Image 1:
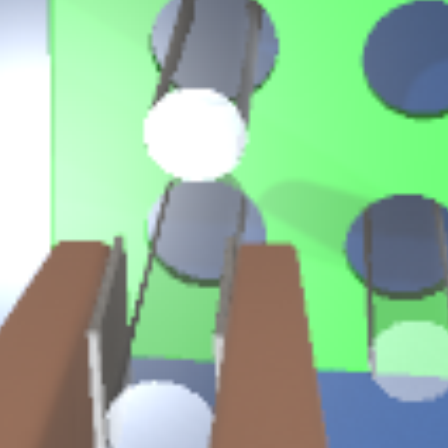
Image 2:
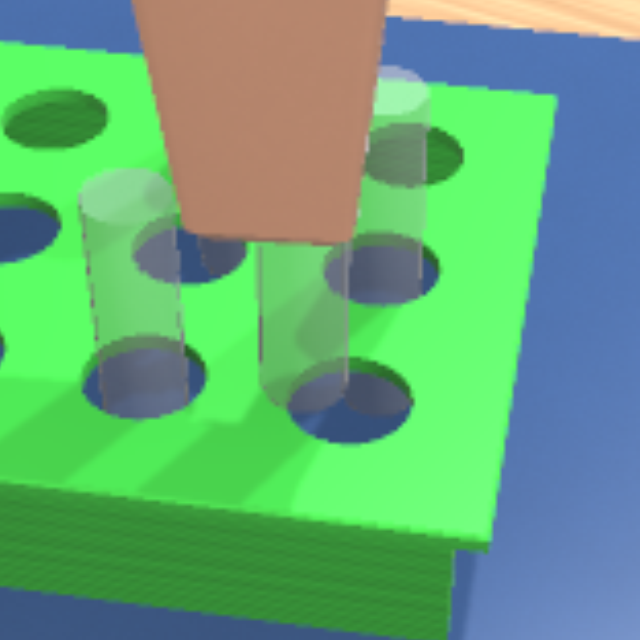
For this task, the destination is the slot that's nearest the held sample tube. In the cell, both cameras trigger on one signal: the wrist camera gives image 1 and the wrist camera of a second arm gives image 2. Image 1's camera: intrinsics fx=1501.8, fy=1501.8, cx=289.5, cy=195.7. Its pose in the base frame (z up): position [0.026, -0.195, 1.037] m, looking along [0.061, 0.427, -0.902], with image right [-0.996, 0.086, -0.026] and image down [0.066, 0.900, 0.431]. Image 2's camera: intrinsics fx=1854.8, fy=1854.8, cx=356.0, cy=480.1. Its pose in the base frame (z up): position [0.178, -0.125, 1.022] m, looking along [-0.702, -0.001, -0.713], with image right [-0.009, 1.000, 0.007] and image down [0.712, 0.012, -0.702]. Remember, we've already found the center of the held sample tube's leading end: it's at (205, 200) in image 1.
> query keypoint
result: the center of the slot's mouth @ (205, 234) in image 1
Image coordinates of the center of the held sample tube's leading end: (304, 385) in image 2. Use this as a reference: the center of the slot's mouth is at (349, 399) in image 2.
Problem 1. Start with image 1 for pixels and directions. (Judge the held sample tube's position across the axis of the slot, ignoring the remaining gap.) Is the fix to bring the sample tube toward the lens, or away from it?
Away from the lens, 4.5 mm.
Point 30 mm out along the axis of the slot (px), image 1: (179, 392)
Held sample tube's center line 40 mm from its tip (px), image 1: (161, 425)
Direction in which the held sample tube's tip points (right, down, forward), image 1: [0.04, -0.44, 0.90]
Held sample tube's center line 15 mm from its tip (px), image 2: (303, 267)
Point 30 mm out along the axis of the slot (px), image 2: (351, 147)
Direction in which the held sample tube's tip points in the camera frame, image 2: [-0.01, 0.69, 0.72]
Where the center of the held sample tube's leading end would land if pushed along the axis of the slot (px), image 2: (304, 395)
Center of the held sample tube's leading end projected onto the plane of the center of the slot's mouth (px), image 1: (206, 195)
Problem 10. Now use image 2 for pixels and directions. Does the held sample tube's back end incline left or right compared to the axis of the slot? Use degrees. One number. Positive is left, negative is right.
0
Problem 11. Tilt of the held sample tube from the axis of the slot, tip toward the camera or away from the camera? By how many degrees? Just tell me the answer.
Away, 1 degree
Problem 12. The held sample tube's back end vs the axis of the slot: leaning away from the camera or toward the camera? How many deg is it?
Toward, 1 degree
